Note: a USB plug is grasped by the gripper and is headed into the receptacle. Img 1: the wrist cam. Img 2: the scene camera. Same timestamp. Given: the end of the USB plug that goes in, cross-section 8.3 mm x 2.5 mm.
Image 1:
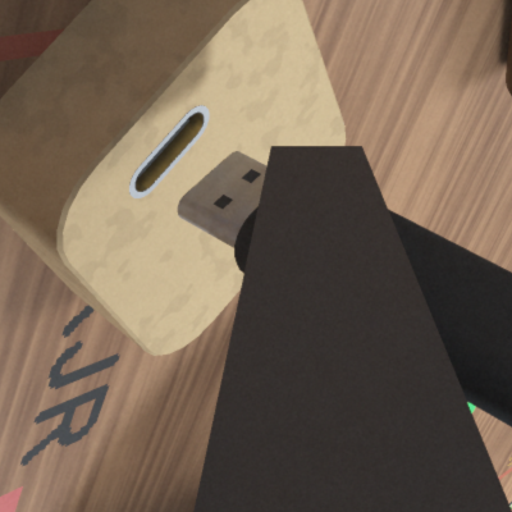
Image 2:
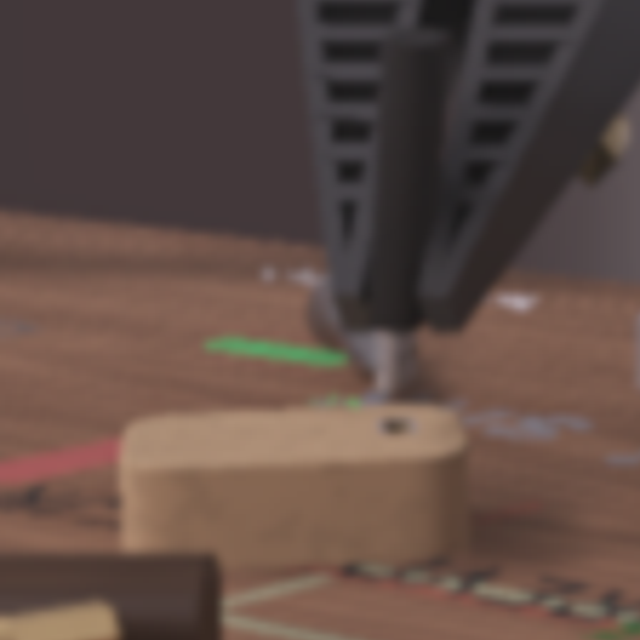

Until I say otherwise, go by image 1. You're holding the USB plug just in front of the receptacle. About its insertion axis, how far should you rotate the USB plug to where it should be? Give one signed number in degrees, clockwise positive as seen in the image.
-20°
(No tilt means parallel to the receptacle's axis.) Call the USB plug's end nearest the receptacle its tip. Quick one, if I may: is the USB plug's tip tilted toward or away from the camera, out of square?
Away
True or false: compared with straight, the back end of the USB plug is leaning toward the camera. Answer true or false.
true
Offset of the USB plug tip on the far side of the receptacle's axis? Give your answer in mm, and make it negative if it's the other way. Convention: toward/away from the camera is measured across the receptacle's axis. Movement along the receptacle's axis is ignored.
-0.1
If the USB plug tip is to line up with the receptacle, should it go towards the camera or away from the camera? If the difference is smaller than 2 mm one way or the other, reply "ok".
ok
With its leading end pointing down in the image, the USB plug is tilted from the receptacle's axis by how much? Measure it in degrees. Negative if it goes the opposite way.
7
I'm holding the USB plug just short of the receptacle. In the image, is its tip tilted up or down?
Down
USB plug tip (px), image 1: (207, 183)
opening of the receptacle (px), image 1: (169, 151)
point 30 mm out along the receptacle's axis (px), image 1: (446, 353)
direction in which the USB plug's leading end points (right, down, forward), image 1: [-0.77, -0.44, 0.46]
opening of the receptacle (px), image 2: (397, 426)
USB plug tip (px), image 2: (396, 383)
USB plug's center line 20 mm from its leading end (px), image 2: (406, 208)
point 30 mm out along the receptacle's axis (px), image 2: (392, 159)
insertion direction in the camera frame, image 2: [0.01, 1.00, 0.08]
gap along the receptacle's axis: 4.8 mm
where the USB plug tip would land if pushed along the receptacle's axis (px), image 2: (397, 425)
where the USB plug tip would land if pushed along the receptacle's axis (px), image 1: (167, 153)
